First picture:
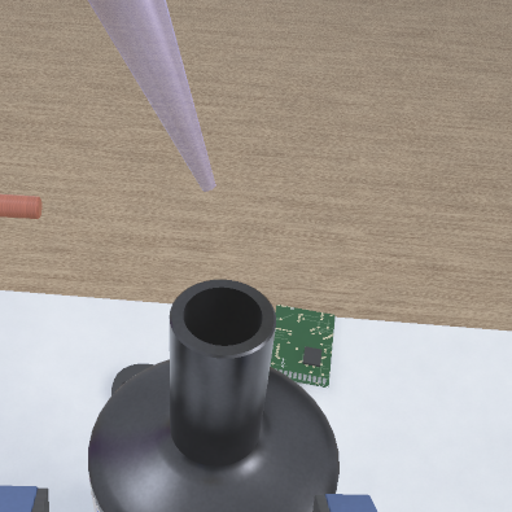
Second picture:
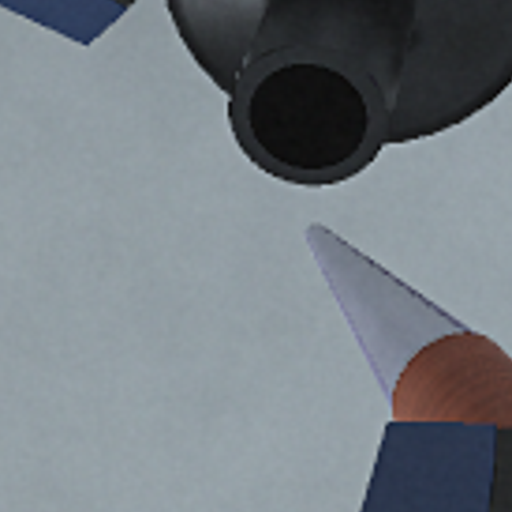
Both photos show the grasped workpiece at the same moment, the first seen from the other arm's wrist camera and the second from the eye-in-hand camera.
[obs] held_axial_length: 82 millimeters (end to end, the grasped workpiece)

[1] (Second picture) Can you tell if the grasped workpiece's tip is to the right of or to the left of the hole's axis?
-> right
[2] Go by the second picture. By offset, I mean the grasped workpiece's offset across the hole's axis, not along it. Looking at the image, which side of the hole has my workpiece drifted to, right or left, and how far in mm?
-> Right, 4.4 mm
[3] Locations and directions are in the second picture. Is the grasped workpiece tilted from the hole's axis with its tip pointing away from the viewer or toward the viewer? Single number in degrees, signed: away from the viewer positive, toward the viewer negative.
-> +13
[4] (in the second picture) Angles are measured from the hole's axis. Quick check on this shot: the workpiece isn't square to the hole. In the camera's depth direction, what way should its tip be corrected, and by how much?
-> Toward the camera, 13°
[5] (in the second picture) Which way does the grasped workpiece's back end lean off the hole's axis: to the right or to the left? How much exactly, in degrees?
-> 27 degrees right
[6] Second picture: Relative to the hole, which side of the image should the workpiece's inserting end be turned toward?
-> Right
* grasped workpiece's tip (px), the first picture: (209, 188)
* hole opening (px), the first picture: (222, 315)
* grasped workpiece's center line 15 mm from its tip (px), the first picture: (171, 98)
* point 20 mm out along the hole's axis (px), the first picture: (228, 230)
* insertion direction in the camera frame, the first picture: [-0.01, 0.68, 0.74]
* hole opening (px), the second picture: (308, 117)
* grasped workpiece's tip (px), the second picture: (314, 232)
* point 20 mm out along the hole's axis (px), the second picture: (280, 202)
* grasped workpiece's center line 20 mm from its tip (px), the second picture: (387, 317)
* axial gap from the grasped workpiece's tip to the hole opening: 25.8 mm
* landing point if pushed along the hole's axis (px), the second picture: (346, 119)
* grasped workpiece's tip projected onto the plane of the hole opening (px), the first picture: (204, 302)
